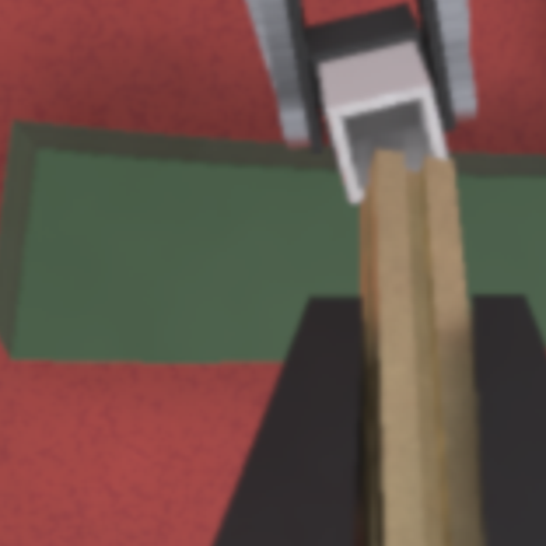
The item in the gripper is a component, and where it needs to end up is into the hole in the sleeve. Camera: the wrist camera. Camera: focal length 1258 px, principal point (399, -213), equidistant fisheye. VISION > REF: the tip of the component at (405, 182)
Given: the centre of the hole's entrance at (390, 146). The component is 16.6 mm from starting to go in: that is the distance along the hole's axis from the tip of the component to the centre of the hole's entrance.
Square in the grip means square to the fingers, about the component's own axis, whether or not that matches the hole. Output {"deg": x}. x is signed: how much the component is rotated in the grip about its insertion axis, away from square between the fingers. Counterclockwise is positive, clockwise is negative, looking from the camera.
{"deg": -13.1}

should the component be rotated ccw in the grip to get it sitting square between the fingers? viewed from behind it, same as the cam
yes

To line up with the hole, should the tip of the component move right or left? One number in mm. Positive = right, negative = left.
-0.8

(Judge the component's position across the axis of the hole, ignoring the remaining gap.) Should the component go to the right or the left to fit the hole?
It should go to the left.

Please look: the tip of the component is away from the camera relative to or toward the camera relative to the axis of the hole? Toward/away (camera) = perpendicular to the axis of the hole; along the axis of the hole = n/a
Toward

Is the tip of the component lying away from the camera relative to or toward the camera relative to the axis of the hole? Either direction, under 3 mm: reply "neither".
neither

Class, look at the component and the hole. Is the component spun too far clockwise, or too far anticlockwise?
clockwise

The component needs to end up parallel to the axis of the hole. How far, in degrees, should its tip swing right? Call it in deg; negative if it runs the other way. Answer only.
-8.3

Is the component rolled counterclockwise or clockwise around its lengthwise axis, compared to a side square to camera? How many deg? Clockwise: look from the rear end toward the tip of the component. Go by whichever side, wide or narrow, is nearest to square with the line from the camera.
Clockwise, 14.5 degrees

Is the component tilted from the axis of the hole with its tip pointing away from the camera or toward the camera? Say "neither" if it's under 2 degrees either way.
Toward

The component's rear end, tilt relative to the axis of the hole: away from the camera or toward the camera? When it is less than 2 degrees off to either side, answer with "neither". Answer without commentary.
Away
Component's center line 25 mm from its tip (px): (413, 330)
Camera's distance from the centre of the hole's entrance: 17.9 cm
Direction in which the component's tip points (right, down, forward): [-0.03, -0.43, 0.90]
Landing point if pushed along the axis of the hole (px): (393, 136)
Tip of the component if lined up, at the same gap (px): (402, 193)
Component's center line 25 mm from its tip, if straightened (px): (430, 270)
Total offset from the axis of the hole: 1.6 mm
